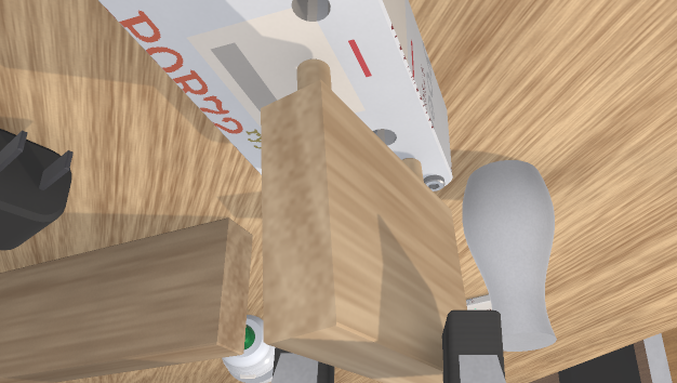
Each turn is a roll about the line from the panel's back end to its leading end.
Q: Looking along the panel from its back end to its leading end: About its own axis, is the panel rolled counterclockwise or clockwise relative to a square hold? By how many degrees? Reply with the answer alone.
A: Counterclockwise, 29 degrees
